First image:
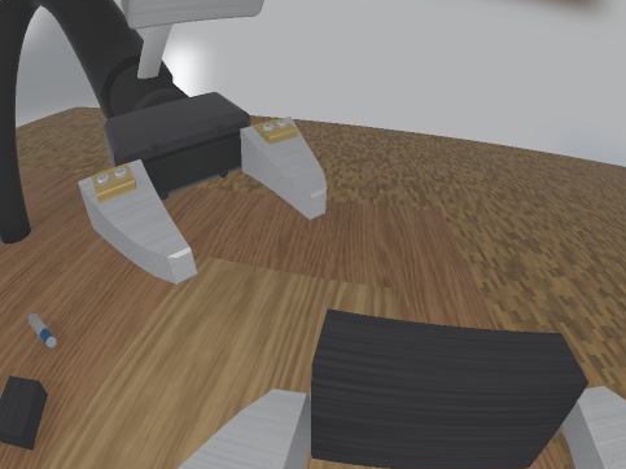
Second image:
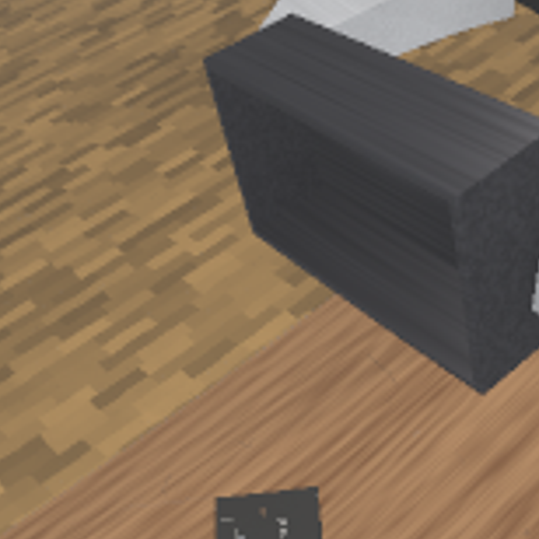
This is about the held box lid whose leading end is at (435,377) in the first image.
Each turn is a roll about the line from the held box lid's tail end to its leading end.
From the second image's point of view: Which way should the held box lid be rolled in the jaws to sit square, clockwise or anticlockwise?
clockwise

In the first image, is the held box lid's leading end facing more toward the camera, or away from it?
away

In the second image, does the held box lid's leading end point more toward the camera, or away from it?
toward

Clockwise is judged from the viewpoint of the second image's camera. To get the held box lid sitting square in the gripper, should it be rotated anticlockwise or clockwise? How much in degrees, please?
10.5° clockwise
